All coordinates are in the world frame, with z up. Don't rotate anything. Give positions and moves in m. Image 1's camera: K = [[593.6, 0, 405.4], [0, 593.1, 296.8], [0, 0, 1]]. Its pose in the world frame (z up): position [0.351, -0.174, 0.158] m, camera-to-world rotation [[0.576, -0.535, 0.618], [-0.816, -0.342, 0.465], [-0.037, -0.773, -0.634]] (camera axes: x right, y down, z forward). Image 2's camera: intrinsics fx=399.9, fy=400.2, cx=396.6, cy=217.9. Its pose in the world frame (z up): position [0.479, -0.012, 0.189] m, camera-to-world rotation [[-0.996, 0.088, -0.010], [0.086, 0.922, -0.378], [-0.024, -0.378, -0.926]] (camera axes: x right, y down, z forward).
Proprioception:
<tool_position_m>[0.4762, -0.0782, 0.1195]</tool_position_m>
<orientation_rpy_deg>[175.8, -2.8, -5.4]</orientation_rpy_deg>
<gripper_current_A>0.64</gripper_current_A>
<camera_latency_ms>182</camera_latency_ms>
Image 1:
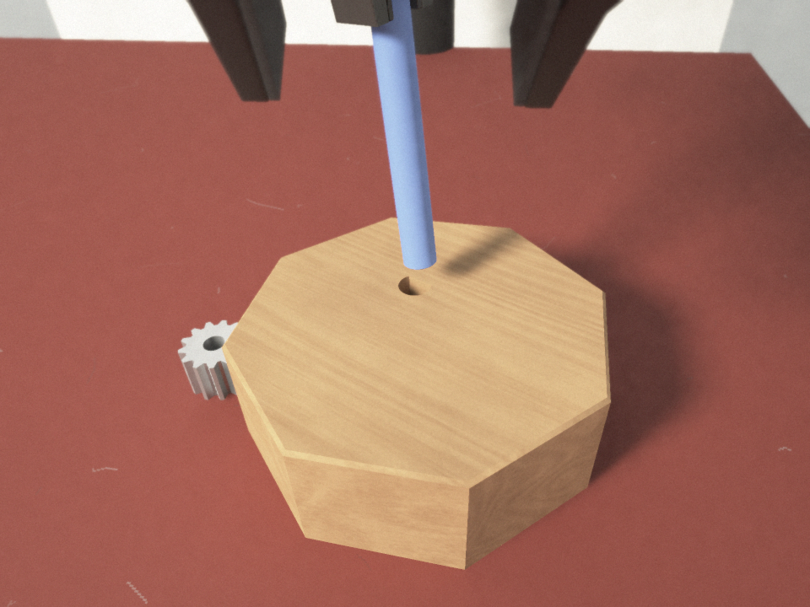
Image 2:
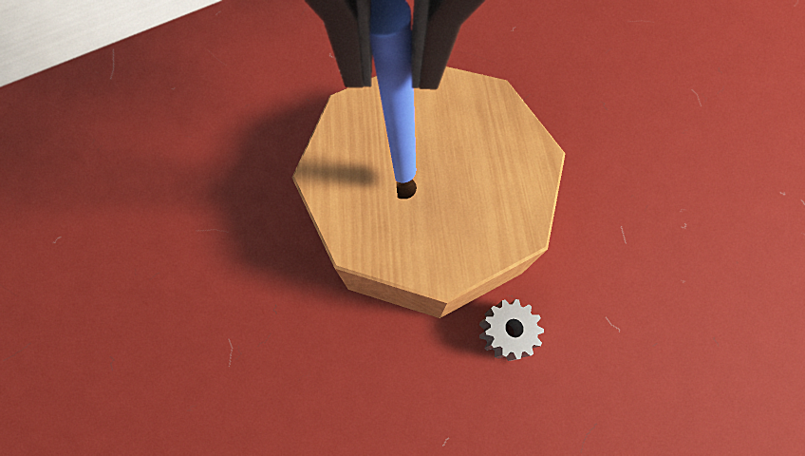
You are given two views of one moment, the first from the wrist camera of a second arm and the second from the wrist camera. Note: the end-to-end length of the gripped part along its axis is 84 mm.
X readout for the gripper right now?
0.4762 m
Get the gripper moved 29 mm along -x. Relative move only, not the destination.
[-0.0290, 0.0000, 0.0000]
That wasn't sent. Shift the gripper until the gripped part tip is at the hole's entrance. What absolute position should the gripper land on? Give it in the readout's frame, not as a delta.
[0.4762, -0.0758, 0.1092]
